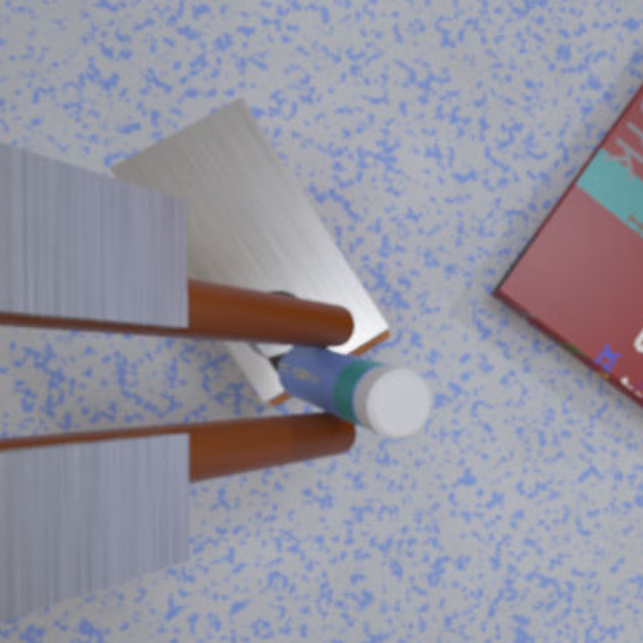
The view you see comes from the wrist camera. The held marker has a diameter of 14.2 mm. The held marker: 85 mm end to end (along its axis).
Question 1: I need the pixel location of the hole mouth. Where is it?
(278,325)
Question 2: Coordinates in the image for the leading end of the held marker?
(270,359)
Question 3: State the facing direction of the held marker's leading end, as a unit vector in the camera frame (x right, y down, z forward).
[-0.56, -0.13, 0.82]
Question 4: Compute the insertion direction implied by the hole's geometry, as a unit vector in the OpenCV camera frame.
[-0.20, 0.00, 0.98]
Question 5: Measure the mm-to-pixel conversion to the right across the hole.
3.6
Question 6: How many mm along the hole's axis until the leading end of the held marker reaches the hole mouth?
Hard to tell when looking along the axis: roughly 0 to 10 mm. A look from the side would help.
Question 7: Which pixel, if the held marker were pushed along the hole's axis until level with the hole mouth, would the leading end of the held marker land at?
(270,359)
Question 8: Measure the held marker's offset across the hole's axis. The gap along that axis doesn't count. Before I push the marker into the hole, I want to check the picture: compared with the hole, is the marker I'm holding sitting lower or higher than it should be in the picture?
lower
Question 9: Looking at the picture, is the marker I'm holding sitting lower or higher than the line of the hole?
lower
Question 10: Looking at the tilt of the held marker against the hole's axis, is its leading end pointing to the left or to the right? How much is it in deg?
left, 23 degrees
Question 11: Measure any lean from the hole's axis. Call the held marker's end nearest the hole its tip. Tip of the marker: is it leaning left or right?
Left.
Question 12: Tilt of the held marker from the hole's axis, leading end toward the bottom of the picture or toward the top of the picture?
up
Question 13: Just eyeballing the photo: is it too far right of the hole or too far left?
It's too far left.
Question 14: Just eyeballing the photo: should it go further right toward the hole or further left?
It should go further right.
